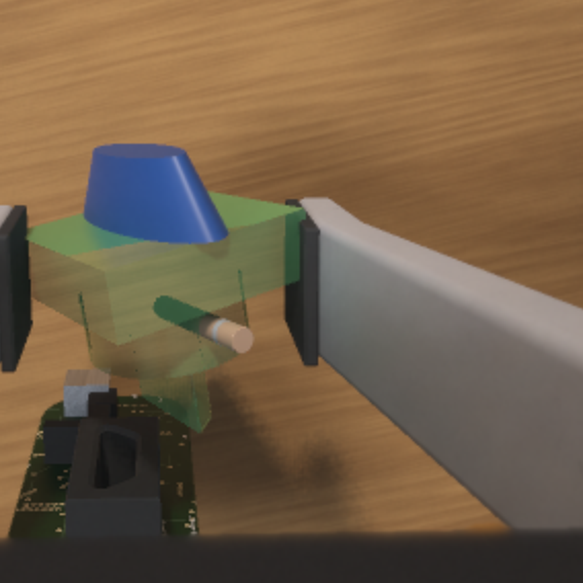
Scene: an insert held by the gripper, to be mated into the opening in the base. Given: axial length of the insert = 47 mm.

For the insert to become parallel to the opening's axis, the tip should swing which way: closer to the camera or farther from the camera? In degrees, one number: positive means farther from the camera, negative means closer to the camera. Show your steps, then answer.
Tip at [180, 409]
30 mm back along its center line: [152, 246]
If it were straight, that would be at [177, 243]
The difference has a component of 0.6 px closer to the camera
At about 1.43 px/mm, that's 0.6 / 1.43 = 0.4 mm
Its back end leans asin(0.4 / 30) = 1° that way, so its tip points farther from the camera
Answer: -1
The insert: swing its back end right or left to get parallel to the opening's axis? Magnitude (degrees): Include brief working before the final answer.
Tip at [180, 409]
30 mm back along its center line: [152, 246]
If it were straight, that would be at [177, 243]
The difference has a component of 24.5 px left
At about 5.84 px/mm, that's 24.5 / 5.84 = 4.2 mm
Its back end leans asin(4.2 / 30) = 8° that way, so its tip points right
Answer: 8 deg right
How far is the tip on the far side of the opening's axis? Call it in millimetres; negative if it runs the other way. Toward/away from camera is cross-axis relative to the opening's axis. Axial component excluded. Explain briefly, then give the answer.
Tip at [180, 409], opening at [116, 453]
Gap along the axis ≈ 12.4 mm
Pushed straight in, it lands at [181, 475]
Its miss has a component of 23.7 px closer to the camera
Scale that way ≈ 2.69 px/mm
Offset = 23.7 / 2.69 = 8.8 mm
Answer: -8.8
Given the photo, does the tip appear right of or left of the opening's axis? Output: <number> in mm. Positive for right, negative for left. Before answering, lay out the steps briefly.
Tip at [180, 409], opening at [116, 453]
Gap along the axis ≈ 12.4 mm
Pushed straight in, it lands at [181, 475]
Its miss has a component of 64.8 px right
Scale that way ≈ 5.47 px/mm
Offset = 64.8 / 5.47 = 11.8 mm
Answer: 11.8
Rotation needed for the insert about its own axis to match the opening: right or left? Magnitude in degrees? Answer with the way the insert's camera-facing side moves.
29 deg left
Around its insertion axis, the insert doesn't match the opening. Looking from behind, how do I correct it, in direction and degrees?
Clockwise by 29°
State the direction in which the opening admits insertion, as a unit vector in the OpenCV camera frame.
[0.02, 0.99, 0.14]
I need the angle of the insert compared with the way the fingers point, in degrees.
91
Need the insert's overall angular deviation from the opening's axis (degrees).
8
